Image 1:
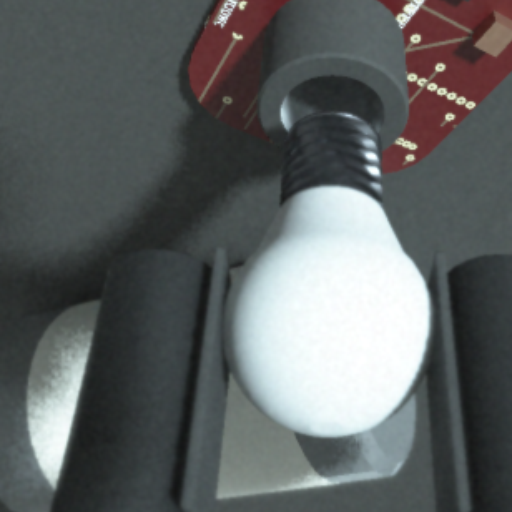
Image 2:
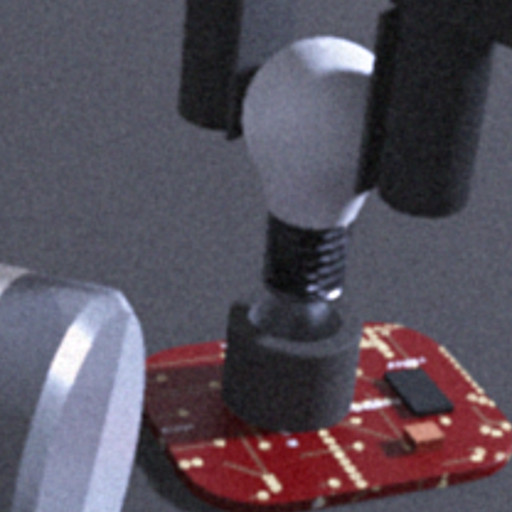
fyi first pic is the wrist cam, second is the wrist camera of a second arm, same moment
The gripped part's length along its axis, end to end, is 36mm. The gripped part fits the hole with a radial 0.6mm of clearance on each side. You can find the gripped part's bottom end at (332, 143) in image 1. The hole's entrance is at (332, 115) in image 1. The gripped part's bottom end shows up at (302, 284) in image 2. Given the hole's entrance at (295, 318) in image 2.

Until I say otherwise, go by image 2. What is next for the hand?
It's lined up and straight, so guide it straight in.
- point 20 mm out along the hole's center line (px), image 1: (330, 243)
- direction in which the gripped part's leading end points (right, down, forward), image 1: [0.01, -0.79, 0.61]
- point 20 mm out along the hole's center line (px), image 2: (311, 191)
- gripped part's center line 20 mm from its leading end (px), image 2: (317, 154)
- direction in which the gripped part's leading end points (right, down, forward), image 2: [-0.09, 0.86, 0.51]
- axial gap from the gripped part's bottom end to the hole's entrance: 5.4 mm
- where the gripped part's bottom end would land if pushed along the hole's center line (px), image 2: (298, 317)
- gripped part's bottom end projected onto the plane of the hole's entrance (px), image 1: (333, 112)
